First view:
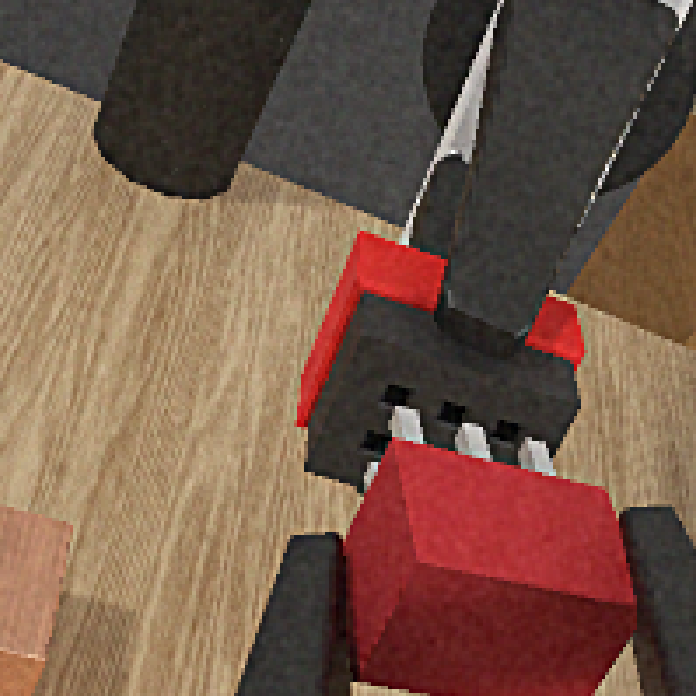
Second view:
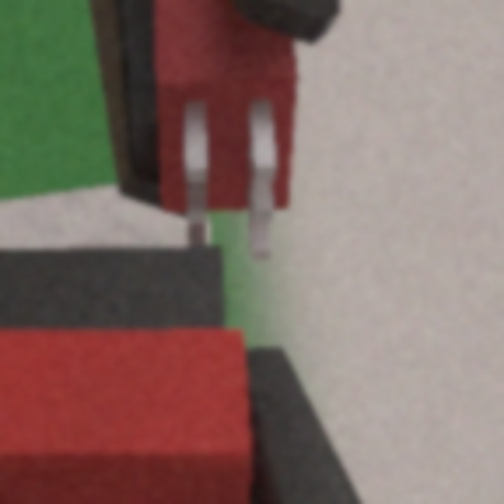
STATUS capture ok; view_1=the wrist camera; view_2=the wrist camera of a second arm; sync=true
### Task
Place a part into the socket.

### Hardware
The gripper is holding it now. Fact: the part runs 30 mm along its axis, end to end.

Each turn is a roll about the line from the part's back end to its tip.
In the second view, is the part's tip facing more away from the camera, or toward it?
toward
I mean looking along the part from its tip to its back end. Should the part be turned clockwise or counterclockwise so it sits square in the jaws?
clockwise
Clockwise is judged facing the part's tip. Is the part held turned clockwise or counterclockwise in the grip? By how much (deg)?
27° counterclockwise
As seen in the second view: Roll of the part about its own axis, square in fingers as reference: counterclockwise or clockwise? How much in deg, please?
27° counterclockwise
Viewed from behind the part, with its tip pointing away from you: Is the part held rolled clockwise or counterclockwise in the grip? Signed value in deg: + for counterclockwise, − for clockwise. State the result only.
-27
